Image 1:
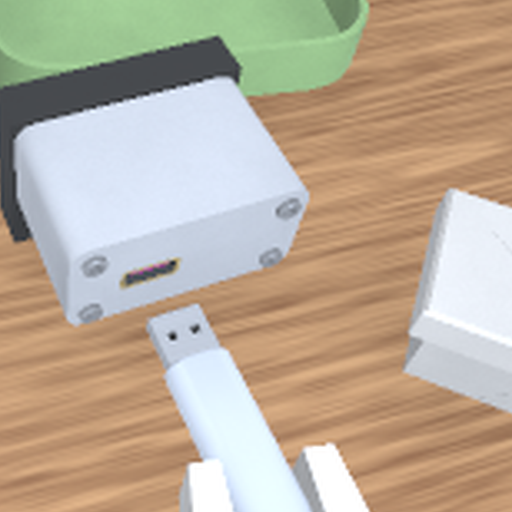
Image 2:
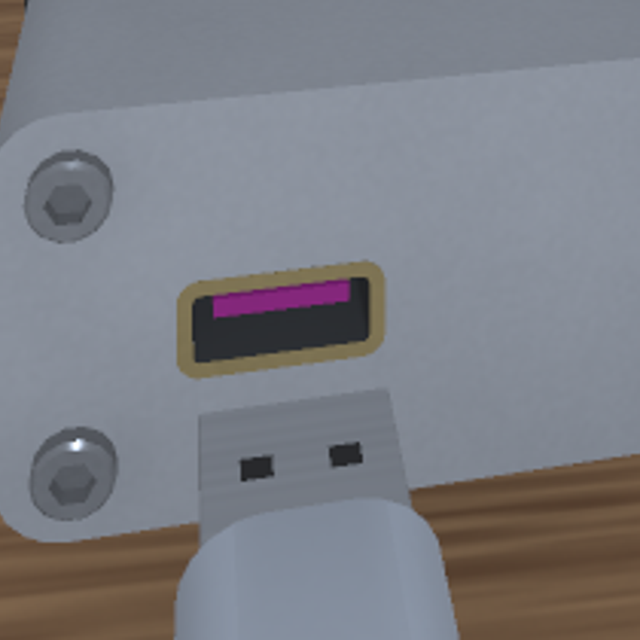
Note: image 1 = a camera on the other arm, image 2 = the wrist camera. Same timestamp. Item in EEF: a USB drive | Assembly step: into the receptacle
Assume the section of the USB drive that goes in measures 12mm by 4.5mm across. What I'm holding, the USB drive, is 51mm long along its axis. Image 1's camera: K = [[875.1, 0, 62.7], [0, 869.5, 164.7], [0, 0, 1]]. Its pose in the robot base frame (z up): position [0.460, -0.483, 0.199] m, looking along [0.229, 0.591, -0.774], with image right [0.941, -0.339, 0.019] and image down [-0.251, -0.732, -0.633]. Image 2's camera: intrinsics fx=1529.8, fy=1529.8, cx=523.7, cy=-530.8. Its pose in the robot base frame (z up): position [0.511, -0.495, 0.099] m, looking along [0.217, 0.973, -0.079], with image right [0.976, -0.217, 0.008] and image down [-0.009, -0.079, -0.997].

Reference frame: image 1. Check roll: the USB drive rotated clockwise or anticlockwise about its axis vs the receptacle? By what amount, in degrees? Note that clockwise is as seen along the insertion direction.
0°
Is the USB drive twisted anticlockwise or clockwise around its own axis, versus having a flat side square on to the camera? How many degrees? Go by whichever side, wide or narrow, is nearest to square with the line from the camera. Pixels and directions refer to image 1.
Unclear from this view: somewhere between 27° clockwise and 1° anticlockwise. A closer look or another angle would help.
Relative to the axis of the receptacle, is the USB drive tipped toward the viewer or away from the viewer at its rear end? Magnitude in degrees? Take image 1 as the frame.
0°
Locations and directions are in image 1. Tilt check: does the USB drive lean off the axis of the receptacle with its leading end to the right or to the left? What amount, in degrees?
0°
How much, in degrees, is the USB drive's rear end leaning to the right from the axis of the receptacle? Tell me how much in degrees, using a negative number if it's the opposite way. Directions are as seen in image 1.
0
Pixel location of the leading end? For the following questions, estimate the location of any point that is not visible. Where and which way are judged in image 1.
(171, 315)
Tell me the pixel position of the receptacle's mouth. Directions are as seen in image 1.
(150, 273)
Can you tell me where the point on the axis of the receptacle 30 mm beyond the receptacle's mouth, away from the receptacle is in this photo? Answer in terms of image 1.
(208, 389)
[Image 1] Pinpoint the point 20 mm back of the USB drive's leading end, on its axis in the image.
(212, 396)
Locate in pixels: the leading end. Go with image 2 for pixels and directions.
(294, 431)
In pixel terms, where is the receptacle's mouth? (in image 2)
(282, 319)
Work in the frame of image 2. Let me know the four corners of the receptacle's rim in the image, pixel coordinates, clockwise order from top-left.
(192, 297), (369, 275), (369, 340), (192, 364)
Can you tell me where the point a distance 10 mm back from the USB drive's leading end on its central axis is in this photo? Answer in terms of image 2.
(307, 551)
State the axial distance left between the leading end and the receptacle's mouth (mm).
11.6
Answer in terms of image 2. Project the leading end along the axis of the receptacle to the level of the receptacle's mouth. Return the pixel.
(283, 318)
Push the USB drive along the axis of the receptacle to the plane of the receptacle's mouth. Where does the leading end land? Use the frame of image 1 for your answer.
(150, 272)
